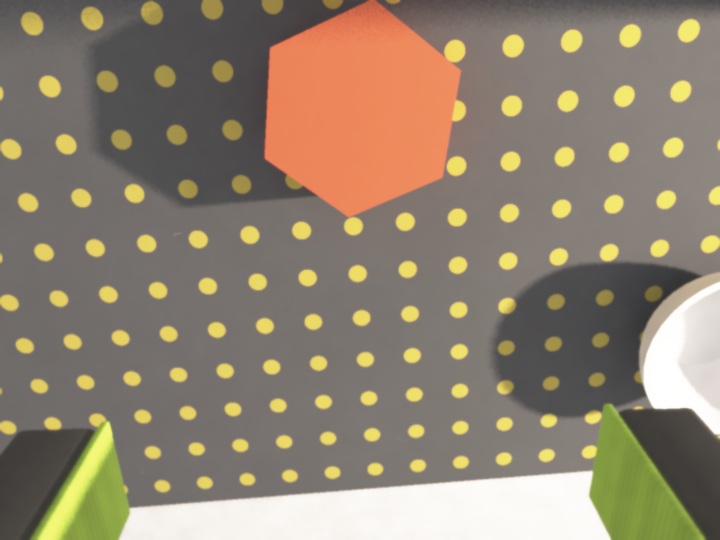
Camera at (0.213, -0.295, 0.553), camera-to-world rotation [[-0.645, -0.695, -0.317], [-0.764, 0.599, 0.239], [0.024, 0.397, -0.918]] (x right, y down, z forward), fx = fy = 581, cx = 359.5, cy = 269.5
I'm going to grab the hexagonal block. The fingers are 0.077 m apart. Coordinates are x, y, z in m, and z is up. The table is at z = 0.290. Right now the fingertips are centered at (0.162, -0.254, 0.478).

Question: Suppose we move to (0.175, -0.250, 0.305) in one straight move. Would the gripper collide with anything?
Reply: Yes.

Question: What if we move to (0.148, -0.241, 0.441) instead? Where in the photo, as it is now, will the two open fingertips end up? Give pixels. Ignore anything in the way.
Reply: (186, 419) and (513, 407)

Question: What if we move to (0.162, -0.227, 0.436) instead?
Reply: (108, 400) and (428, 389)

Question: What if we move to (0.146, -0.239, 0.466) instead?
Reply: (152, 511) and (544, 496)
